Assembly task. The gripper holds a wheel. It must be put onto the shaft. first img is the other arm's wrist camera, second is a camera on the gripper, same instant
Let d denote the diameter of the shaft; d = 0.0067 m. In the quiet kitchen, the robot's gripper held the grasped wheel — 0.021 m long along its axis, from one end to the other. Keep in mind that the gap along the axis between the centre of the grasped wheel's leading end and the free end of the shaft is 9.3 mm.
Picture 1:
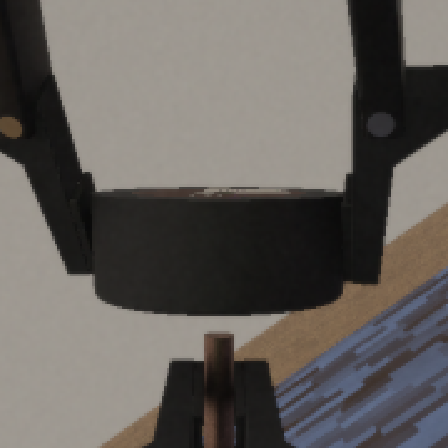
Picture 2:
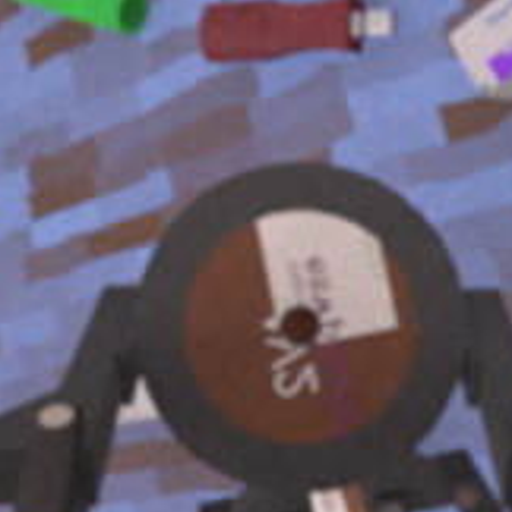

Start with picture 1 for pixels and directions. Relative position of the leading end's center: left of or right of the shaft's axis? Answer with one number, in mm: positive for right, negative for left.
0.0
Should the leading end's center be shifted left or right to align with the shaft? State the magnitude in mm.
0.0 mm
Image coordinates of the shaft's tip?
(219, 335)
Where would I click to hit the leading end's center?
(219, 292)
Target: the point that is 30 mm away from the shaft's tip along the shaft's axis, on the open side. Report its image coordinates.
(219, 195)
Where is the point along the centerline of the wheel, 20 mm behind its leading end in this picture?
(219, 198)
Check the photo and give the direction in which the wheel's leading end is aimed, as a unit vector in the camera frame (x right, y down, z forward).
[0.00, 0.97, 0.22]
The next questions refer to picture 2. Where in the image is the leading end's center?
(300, 325)
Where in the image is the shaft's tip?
(300, 324)
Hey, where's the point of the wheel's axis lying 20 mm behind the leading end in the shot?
(300, 326)
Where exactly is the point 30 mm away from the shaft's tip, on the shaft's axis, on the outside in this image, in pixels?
(300, 326)
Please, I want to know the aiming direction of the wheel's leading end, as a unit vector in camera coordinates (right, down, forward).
[0.00, 0.04, 1.00]
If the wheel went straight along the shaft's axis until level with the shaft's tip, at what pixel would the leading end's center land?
(300, 324)
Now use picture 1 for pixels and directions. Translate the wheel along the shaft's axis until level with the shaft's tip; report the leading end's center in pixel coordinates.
(219, 335)
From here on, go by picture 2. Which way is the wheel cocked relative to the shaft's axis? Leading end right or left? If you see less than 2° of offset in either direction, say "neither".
neither
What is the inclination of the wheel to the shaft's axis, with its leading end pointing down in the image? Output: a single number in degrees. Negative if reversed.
0
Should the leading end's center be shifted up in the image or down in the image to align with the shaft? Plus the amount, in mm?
0.0 mm
